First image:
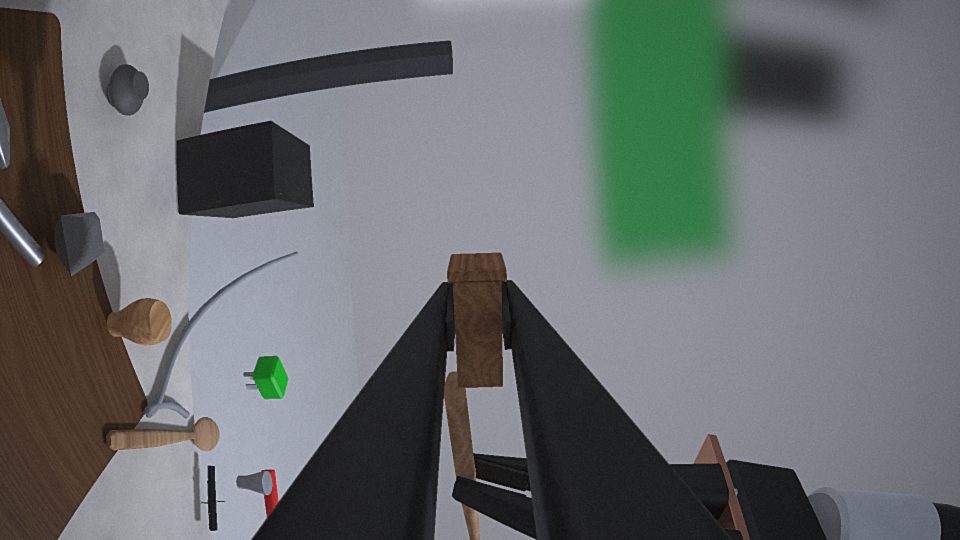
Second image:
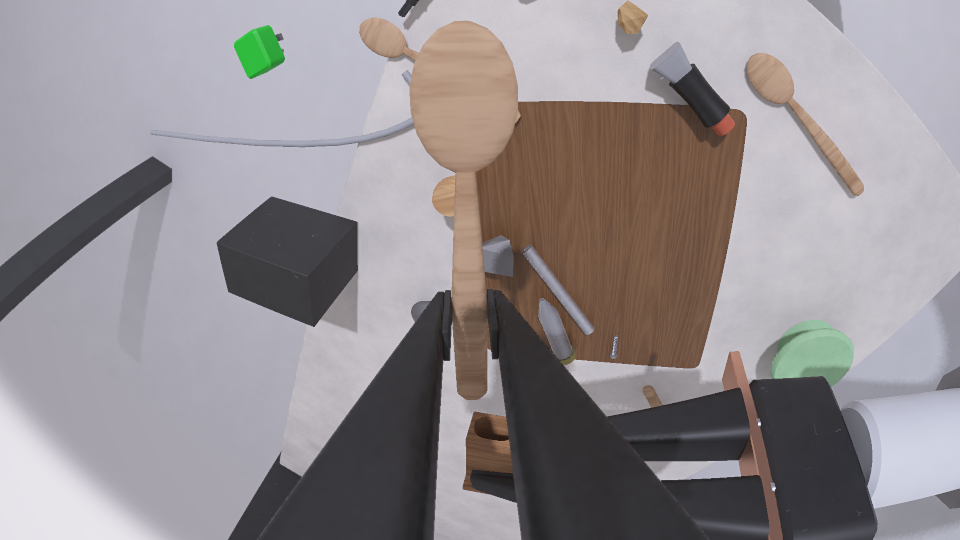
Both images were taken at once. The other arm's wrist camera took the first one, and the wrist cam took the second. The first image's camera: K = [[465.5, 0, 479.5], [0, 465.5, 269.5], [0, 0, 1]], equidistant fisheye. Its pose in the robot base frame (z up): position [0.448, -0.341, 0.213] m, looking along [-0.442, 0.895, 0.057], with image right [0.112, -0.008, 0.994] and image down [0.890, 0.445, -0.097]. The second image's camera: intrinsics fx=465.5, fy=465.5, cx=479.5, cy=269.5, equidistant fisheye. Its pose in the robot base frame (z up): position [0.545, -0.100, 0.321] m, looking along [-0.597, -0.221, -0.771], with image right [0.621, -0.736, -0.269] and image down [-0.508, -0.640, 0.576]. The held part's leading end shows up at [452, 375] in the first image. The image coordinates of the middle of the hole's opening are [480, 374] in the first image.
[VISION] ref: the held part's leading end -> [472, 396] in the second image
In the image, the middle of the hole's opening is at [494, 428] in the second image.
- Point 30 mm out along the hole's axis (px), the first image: [482, 445]
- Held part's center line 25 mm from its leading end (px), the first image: [460, 430]
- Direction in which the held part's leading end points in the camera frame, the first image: [-0.09, -0.97, -0.25]
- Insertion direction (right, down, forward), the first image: [-0.03, -0.97, -0.24]
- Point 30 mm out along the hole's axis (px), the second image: [497, 378]
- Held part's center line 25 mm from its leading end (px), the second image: [471, 355]
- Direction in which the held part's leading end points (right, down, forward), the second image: [0.01, 0.80, 0.60]
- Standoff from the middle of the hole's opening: 5.8 mm
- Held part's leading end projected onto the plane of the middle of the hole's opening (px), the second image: [472, 405]
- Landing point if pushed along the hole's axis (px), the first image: [452, 361]
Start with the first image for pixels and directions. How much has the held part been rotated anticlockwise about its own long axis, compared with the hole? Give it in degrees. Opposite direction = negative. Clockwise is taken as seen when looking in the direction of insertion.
13
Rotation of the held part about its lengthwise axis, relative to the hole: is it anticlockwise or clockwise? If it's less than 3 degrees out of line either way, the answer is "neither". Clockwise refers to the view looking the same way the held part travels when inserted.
Anticlockwise
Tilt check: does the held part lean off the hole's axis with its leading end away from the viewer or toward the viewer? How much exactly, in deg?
0 degrees
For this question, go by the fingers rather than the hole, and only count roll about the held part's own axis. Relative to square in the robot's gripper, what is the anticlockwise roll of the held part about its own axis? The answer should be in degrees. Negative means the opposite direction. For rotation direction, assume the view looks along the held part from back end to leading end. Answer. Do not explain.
-1
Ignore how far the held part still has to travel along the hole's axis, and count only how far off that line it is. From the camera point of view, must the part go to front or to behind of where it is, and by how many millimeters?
To front, 11.6 mm
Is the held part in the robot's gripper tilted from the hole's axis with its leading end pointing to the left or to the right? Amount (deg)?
3 degrees left
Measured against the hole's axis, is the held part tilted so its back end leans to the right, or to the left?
Right
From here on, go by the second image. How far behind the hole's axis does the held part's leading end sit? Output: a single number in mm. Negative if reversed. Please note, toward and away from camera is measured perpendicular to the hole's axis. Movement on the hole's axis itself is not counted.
12.1
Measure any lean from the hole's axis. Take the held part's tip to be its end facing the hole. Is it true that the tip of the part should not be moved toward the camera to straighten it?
No
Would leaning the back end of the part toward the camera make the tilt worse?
Yes
